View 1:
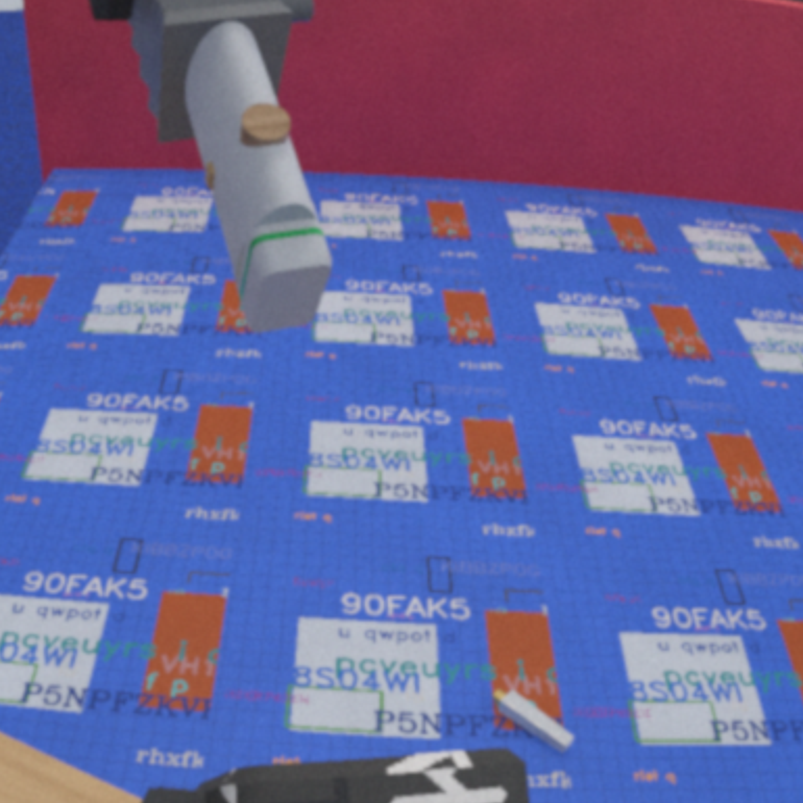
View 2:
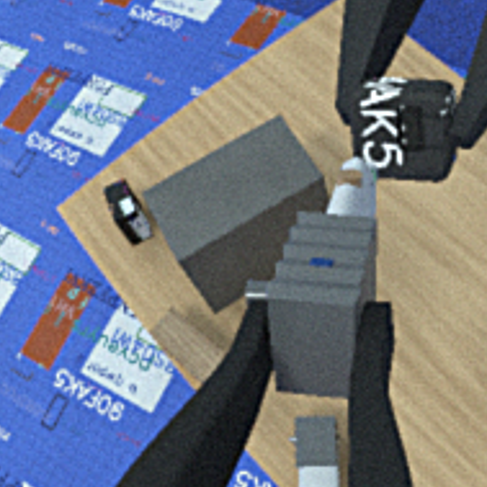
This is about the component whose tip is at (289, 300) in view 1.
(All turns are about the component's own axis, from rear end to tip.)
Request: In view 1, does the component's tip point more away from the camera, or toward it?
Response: toward

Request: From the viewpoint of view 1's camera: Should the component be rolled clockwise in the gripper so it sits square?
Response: yes

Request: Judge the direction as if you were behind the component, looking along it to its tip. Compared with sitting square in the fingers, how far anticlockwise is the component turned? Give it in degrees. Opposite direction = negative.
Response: -6
